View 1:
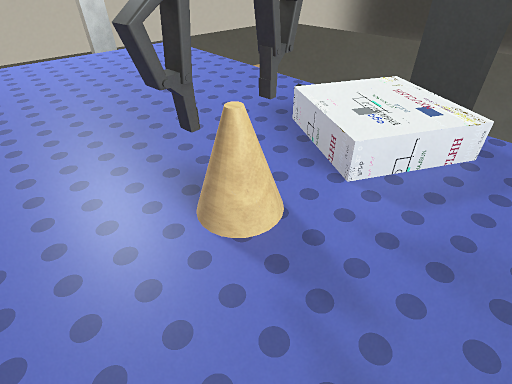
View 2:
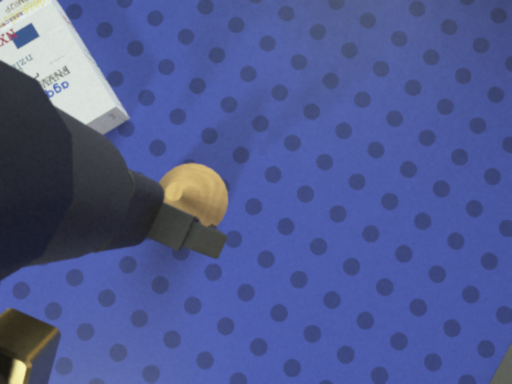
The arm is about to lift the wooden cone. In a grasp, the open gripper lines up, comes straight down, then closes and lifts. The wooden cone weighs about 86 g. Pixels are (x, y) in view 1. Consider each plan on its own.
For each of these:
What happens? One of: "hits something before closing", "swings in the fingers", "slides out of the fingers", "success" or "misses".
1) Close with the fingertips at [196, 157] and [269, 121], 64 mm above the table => success
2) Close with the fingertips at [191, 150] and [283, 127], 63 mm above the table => success
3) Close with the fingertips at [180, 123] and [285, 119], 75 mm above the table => success
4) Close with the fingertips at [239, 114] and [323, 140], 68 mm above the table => misses
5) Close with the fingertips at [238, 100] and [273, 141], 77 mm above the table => slides out of the fingers
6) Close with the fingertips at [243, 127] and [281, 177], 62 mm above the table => slides out of the fingers
